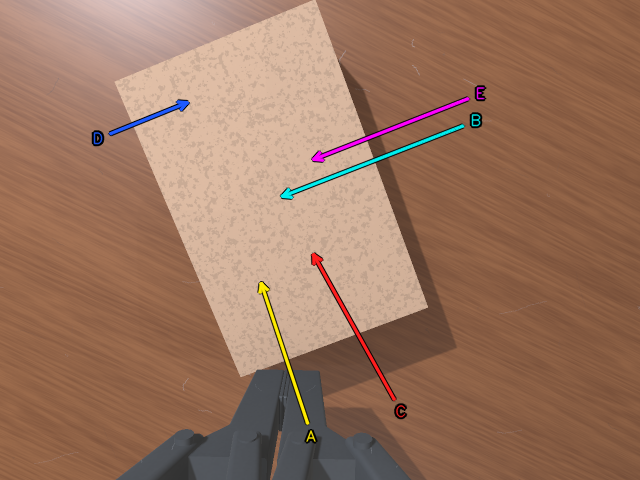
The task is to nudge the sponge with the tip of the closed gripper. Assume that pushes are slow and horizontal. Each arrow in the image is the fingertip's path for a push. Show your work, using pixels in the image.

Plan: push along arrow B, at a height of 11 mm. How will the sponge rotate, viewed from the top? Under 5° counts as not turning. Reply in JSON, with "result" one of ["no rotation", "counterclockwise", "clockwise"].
Center of mass: [280, 197]
Path: [462, 126] to [282, 196]
The line of the push goes through the center of mass.
That leaves almost no lever to turn it.
Answer: {"result": "no rotation"}
